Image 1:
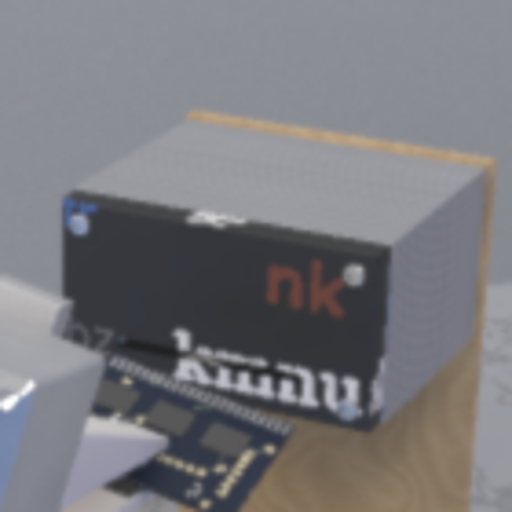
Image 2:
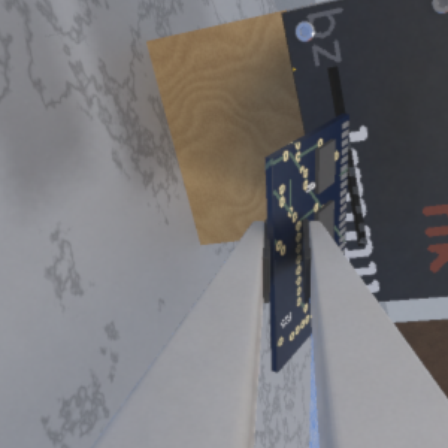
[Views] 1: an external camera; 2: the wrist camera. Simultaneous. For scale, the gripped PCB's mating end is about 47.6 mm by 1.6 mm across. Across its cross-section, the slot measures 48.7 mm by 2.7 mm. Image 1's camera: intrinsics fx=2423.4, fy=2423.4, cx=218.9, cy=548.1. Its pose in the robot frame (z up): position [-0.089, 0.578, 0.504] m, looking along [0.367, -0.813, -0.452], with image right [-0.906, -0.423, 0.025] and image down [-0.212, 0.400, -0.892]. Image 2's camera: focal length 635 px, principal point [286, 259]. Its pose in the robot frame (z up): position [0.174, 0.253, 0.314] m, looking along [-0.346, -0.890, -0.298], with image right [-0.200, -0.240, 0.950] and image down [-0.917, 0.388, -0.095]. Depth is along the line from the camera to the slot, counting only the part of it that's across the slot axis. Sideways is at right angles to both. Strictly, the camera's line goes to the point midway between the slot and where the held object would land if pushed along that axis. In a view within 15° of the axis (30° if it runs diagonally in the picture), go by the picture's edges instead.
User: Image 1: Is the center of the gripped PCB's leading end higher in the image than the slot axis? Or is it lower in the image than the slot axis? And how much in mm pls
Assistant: 5.2 mm lower
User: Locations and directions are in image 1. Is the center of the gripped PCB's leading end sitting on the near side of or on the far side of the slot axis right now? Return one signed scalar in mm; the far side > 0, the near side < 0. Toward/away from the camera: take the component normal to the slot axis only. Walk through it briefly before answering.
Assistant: Image 1: leading end at [202, 391], slot at [206, 359]
Image 2: leading end at [343, 211], slot at [348, 160]
Let g be the gap along the axis, d the offset away from image 1's camera, and s the offset downward in image 1
s ≈ 5.2 mm
In image 1 it looks 5.4 mm out along the axis: 0.54 g + 0.84 d - 0.01 s = 5.4
In image 2 it looks 5.4 mm across the axis (right is positive): -1.0 d - 0.08 s = 5.4
Solving: g = 19.1 mm, d = -5.8 mm
Final answer: -5.8
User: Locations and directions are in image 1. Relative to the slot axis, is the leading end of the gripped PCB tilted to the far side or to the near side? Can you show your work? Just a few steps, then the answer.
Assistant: Leading end at [202, 391]
30 mm back along its center line: [146, 466]
If it were straight, that would be at [144, 438]
The difference has a component of 18.4 px to the far side
At about 3.66 px/mm, that's 18.4 / 3.66 = 5.0 mm
Its back end leans asin(5.0 / 30) = 10° that way, so its leading end points to the near side
Final answer: Near side
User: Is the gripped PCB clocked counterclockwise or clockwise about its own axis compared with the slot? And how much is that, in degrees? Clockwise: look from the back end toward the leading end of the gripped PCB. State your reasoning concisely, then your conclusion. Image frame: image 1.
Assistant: Across its leading end, its midline runs from [112, 356] to [293, 427]
Matched to the slot, that would run from [112, 373] to [294, 410]
So it's rolled about 12° clockwise
Final answer: 12 degrees clockwise
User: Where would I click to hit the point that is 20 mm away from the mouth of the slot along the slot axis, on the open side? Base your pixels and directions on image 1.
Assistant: [170, 388]
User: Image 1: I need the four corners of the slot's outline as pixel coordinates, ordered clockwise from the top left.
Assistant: [116, 336], [300, 373], [299, 383], [116, 346]
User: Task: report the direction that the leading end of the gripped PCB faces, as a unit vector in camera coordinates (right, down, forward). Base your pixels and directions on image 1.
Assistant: [0.41, -0.60, 0.68]
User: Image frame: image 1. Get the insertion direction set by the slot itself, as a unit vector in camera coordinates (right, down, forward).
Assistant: [0.42, -0.40, 0.81]
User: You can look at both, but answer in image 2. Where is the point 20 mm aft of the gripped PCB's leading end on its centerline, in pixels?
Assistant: [307, 242]
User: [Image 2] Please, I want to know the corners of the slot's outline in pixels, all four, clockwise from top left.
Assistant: [327, 67], [337, 65], [367, 245], [358, 246]
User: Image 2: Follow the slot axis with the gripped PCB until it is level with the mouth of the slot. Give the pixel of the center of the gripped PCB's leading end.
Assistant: [354, 188]
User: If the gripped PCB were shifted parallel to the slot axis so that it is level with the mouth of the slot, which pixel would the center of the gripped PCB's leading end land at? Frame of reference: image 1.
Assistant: [236, 364]
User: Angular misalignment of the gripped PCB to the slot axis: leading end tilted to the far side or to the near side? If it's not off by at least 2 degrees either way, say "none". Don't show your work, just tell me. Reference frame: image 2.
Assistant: Near side
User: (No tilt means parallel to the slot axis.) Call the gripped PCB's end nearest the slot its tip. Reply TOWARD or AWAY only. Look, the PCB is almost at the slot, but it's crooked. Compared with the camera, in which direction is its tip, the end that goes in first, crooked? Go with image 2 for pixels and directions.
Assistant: TOWARD
